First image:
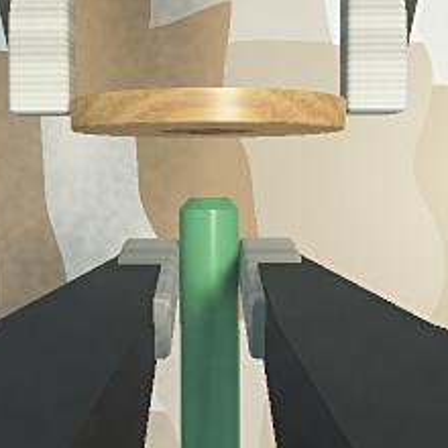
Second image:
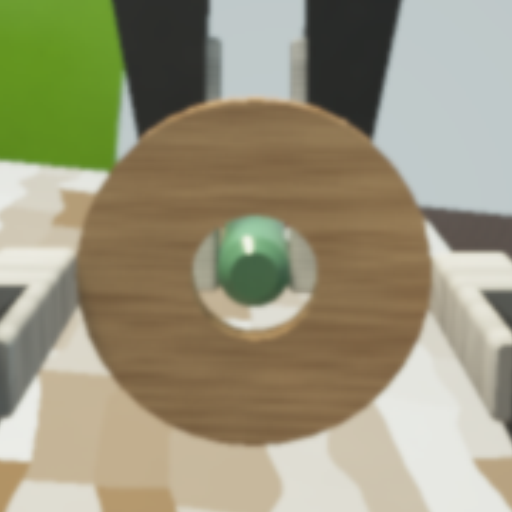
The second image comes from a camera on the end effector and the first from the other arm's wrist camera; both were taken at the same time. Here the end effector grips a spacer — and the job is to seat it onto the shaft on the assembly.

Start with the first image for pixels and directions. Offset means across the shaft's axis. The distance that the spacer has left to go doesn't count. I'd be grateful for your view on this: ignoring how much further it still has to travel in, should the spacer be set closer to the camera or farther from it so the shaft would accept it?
farther

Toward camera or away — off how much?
3.8 mm toward the camera.
